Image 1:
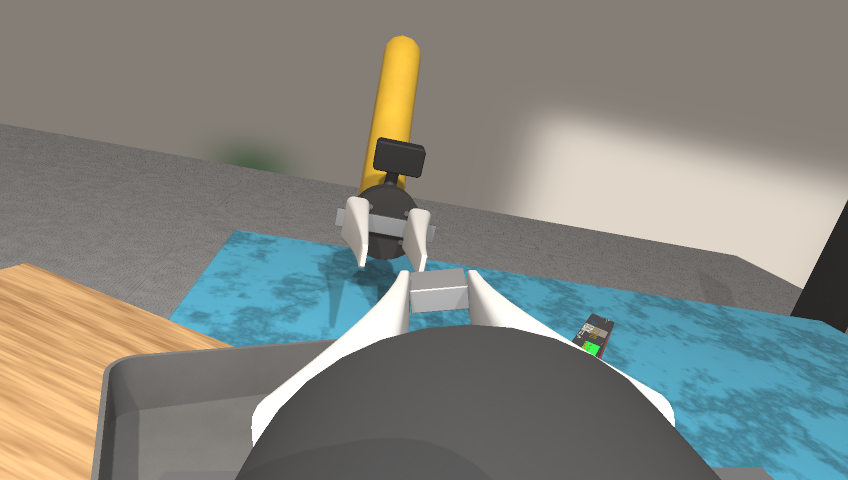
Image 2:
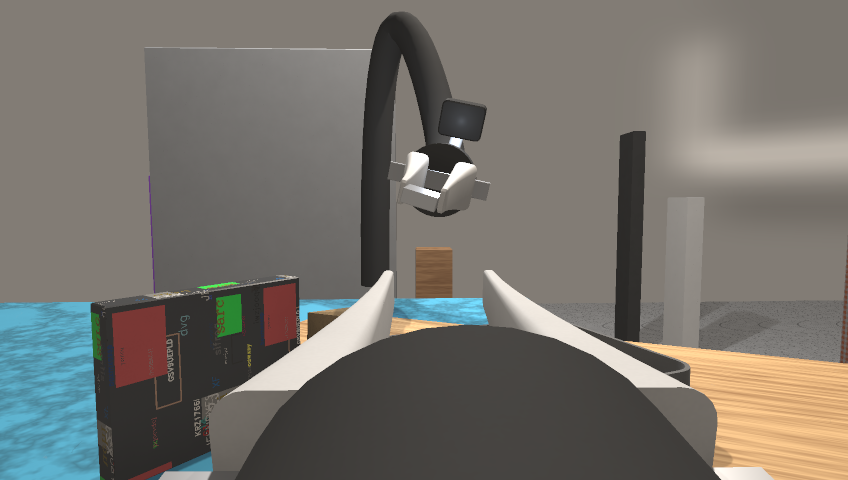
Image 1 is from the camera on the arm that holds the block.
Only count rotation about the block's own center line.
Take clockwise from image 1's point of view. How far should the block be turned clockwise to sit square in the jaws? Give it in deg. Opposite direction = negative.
4.7

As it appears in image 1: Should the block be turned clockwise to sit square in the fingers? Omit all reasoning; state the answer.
yes

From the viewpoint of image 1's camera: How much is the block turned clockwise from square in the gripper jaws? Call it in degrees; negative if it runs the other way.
-4.7
